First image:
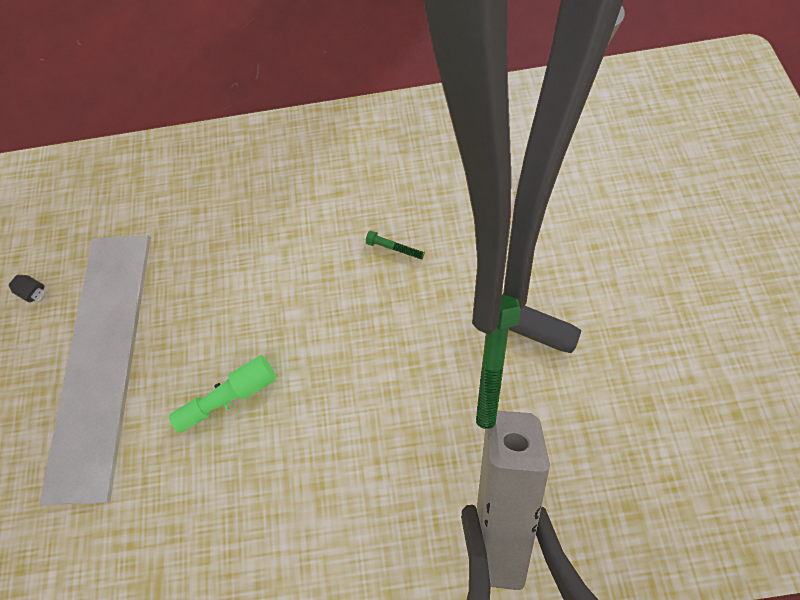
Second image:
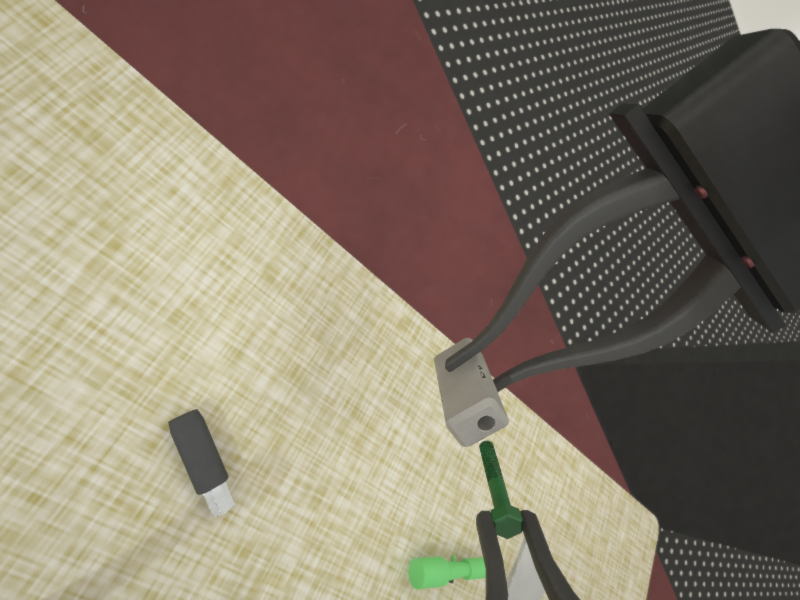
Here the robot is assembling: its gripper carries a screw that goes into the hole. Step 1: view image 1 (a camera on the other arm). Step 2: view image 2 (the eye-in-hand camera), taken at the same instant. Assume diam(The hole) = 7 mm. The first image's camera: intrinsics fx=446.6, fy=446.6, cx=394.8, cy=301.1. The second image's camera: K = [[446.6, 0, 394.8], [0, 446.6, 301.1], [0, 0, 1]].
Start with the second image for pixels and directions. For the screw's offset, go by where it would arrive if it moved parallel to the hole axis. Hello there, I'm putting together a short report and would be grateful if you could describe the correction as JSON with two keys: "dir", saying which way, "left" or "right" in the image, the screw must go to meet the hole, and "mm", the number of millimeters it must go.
{"dir": "right", "mm": 2.7}
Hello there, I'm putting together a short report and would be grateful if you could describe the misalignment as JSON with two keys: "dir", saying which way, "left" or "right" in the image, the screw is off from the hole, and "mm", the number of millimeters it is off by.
{"dir": "left", "mm": 2.7}
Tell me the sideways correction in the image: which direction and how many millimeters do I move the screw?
Right, 2.7 mm
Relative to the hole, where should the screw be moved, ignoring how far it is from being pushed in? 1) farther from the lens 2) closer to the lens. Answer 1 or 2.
2
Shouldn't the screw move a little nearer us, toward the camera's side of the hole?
Yes
